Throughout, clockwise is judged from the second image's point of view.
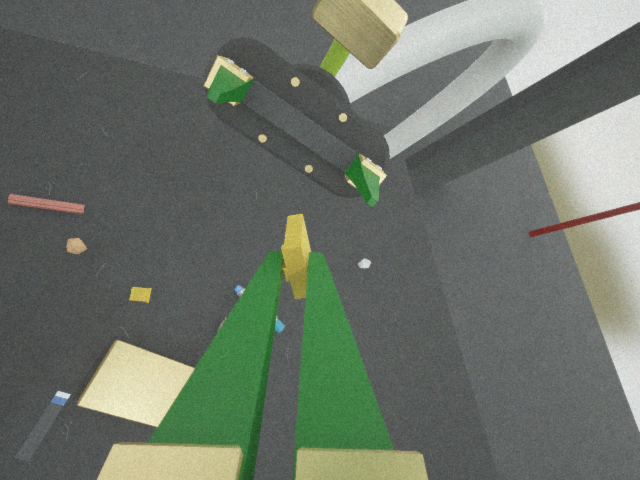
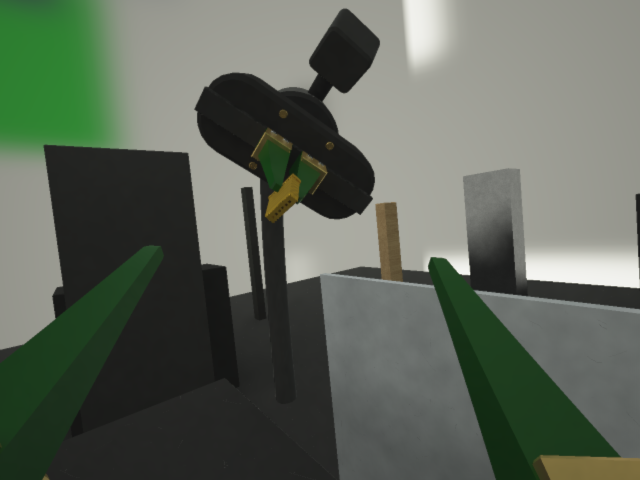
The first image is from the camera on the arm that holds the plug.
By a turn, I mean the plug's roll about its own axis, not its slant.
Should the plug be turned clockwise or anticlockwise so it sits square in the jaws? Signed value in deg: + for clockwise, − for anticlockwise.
-12
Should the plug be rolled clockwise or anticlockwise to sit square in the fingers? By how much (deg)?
Anticlockwise, 12°
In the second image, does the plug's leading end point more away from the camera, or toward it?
Toward
